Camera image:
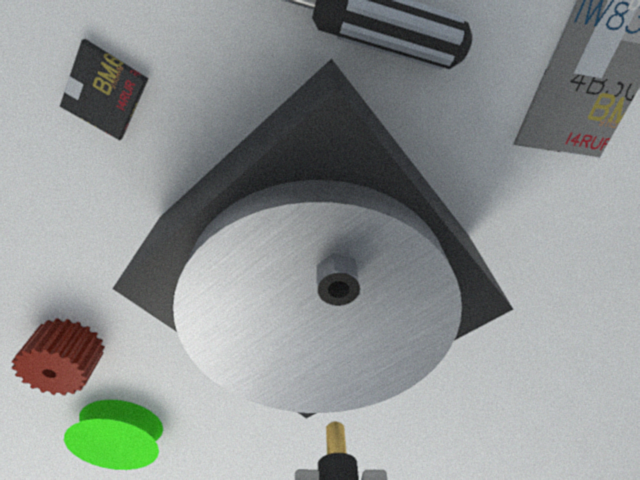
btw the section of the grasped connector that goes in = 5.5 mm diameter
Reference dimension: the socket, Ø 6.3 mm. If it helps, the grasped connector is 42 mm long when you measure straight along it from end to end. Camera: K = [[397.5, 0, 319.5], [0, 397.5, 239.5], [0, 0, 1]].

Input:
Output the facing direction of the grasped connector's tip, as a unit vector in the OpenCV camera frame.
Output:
[-0.02, -0.54, 0.84]

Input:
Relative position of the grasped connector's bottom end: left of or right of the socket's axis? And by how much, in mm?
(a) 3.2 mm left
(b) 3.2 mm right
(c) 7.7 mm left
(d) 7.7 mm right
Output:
a

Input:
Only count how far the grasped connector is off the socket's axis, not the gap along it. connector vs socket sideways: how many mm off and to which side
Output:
3.2 mm, left

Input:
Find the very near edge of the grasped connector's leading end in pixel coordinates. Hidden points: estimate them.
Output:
(334, 421)

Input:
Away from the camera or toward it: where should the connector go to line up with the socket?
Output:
Toward it

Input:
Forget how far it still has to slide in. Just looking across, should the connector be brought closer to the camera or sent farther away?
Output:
closer

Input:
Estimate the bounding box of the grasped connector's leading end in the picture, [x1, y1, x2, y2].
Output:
[328, 421, 341, 428]

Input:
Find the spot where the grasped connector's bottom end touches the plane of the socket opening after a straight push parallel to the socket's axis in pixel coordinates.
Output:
(332, 369)

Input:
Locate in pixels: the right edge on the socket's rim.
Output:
(349, 289)

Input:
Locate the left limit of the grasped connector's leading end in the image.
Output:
(328, 425)

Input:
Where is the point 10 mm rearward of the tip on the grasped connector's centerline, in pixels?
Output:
(337, 459)

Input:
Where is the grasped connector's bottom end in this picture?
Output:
(335, 425)

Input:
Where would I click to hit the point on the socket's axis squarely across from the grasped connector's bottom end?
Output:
(342, 341)

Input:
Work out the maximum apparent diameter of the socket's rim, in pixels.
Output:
22

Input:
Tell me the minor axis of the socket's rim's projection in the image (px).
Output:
17
